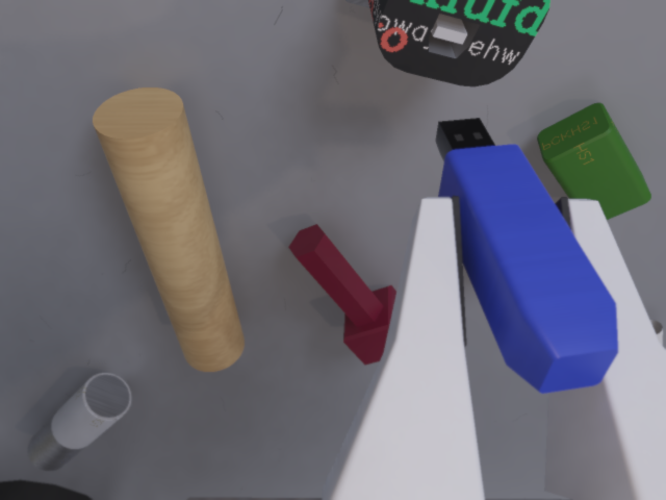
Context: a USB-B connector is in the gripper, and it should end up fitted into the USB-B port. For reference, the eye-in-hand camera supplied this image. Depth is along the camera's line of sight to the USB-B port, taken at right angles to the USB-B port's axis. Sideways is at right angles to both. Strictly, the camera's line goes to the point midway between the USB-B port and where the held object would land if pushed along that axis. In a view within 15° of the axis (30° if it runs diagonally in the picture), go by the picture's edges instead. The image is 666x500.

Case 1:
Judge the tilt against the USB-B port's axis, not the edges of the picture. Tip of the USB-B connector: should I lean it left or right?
Right.
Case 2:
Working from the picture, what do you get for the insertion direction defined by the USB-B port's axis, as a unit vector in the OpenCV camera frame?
[-0.07, -0.75, 0.65]
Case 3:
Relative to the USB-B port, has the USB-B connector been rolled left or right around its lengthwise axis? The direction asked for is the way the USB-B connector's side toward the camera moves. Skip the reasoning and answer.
Left
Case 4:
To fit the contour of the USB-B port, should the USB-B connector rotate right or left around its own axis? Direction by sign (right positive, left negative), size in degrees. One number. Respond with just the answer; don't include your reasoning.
17
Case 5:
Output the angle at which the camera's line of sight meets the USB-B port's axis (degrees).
33°
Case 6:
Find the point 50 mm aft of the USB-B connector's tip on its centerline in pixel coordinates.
(567, 351)
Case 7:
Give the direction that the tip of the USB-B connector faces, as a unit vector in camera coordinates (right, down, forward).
[-0.17, -0.71, 0.68]
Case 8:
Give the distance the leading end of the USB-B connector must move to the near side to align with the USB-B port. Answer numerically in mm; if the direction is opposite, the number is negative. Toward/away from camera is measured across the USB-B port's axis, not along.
10.2
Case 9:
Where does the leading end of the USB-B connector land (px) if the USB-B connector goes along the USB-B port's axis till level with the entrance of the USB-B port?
(440, 88)
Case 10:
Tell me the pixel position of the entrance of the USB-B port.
(451, 37)
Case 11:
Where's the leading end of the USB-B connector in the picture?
(455, 134)
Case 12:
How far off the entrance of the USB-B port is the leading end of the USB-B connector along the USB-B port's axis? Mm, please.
15.3 mm
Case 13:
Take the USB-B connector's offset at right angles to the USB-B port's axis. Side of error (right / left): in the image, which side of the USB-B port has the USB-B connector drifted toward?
Left
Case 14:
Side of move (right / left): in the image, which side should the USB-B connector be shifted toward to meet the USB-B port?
Right
